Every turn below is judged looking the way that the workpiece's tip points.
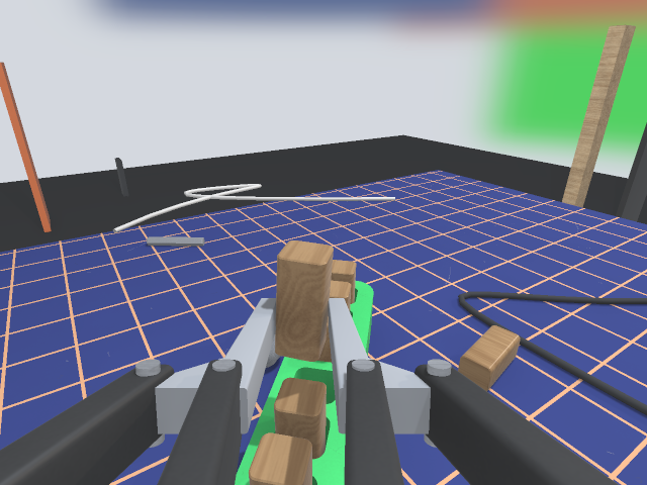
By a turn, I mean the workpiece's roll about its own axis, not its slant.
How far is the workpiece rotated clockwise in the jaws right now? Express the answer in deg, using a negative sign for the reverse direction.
13

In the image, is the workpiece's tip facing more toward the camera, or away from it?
away

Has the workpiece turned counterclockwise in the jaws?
no
